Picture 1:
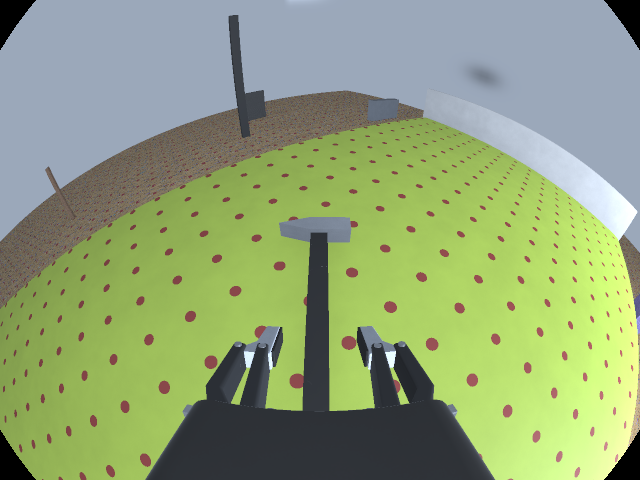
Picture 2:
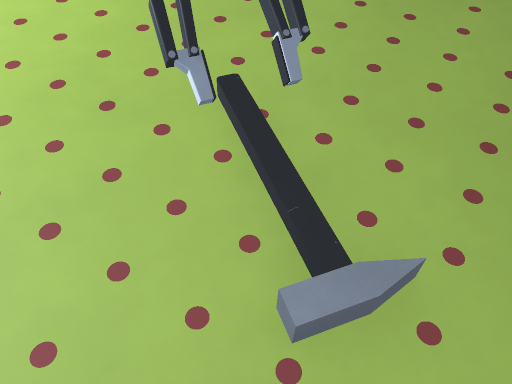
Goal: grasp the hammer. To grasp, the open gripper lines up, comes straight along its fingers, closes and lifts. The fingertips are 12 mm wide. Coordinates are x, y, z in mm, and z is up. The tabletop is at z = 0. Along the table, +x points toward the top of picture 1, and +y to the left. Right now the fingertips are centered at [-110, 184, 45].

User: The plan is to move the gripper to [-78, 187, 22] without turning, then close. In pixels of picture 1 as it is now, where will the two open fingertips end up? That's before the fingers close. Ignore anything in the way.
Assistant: [286, 310] and [347, 310]

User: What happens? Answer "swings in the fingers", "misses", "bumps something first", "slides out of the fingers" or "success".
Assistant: misses
